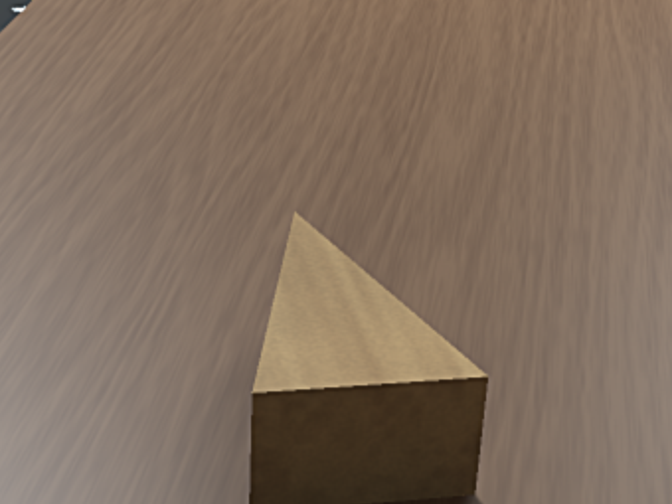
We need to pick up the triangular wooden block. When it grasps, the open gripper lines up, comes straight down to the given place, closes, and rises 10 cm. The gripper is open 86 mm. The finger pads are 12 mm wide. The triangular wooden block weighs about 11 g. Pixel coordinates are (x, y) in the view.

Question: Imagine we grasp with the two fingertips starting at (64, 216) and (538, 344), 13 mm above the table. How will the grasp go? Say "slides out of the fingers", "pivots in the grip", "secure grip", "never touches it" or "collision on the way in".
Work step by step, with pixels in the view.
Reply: Way in: clear.
The fingers overlap it by 7 mm from their tips.
Width at the pads: 18 mm
Once gripped, the pads press on it about 15° from head-on.
Weight: about 11 g
Center of mass: (339, 377), 24 mm horizontally from the middle of where it's gripped
The pads can hold that.
Answer: secure grip
